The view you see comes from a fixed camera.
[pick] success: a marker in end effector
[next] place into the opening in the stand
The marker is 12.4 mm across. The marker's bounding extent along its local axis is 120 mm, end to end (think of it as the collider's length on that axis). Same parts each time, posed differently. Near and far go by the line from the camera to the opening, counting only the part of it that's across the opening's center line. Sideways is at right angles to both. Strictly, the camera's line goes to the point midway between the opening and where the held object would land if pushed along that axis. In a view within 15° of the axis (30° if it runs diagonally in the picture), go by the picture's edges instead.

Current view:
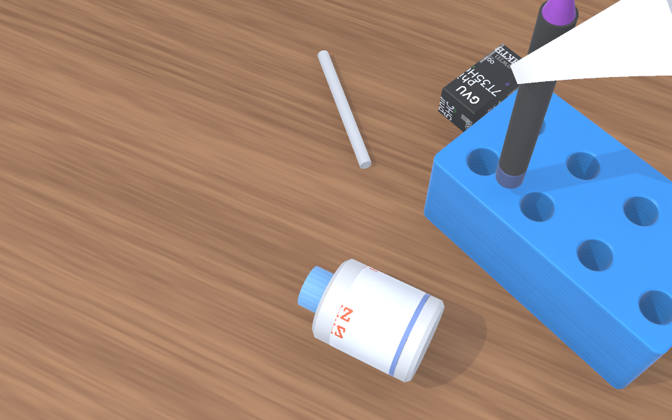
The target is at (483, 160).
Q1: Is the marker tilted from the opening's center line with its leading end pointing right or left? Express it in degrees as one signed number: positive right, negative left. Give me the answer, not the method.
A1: 2
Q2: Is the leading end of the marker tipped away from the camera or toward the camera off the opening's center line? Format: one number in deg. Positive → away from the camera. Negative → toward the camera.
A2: 3
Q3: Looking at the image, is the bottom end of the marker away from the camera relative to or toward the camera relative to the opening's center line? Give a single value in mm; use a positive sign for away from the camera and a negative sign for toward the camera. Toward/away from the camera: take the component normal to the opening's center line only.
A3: -10.9
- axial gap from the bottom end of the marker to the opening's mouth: 8.8 mm

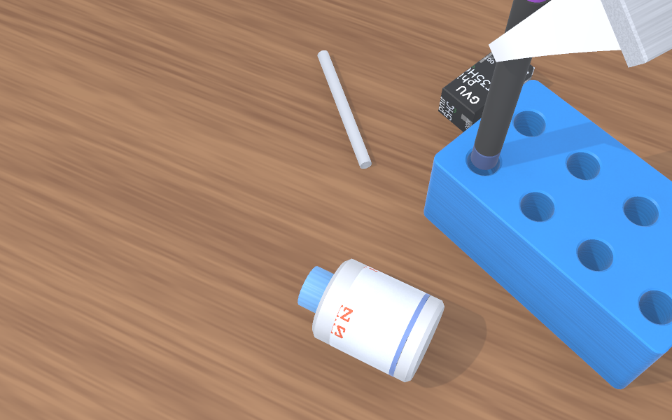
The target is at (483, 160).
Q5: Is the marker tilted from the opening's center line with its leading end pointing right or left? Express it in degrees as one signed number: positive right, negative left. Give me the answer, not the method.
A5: 0
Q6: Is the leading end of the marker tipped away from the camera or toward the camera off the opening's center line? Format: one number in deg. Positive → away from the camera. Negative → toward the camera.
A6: 0
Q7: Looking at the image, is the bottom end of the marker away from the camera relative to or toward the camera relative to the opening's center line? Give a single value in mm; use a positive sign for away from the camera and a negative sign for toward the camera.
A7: 0.1
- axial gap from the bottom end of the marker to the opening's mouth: 0.5 mm

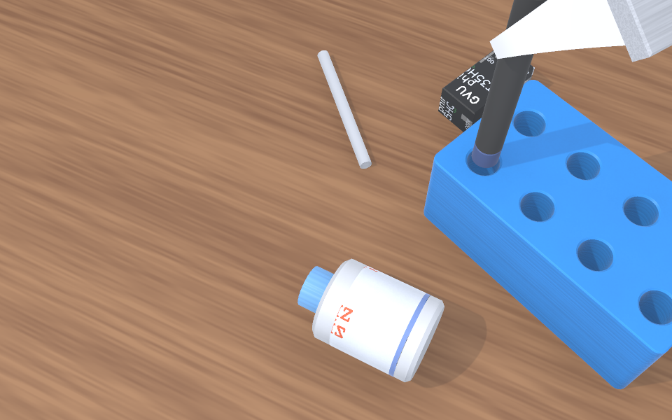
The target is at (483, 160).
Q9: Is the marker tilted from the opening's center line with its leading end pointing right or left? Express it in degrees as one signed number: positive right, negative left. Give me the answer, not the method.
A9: 0
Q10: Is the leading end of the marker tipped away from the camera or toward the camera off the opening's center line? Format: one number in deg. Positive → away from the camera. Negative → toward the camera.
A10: 0
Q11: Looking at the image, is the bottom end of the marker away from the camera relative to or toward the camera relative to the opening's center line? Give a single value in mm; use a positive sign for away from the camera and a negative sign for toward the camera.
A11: 0.0
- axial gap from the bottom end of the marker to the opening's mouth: 2.3 mm

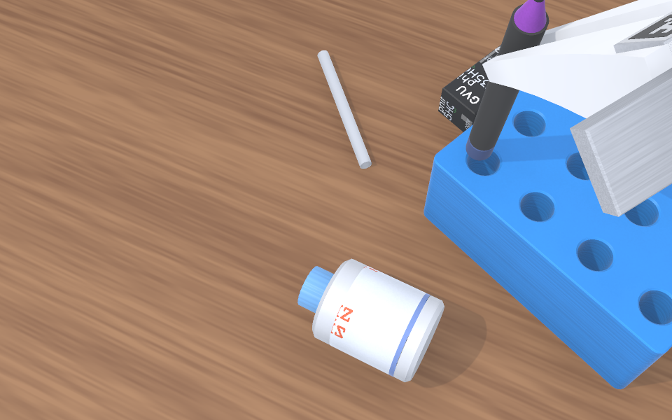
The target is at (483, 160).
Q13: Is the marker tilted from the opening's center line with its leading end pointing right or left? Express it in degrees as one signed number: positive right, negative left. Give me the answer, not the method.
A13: -3
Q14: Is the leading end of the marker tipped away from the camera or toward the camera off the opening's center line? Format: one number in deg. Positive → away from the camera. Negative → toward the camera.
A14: 10
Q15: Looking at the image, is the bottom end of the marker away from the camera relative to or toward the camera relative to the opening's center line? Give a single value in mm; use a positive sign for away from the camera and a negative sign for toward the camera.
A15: 3.3
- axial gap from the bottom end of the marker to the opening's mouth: 3.2 mm

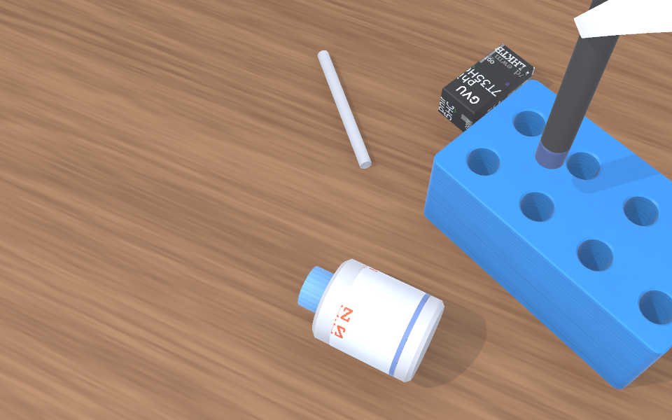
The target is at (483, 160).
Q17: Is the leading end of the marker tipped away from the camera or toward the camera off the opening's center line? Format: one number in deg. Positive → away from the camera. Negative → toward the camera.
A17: -3
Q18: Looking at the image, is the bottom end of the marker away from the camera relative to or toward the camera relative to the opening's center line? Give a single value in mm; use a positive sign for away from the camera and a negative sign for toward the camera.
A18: -8.4
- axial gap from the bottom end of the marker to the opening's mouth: 28.7 mm

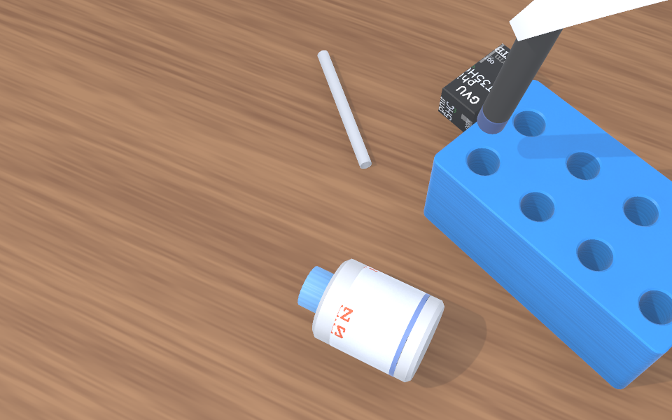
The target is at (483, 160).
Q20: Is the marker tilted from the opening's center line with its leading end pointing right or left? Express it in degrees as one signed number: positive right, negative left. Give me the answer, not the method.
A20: -6
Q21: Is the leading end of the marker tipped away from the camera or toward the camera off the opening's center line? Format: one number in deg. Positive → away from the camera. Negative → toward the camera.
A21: 10
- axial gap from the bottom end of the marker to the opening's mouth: 29.3 mm
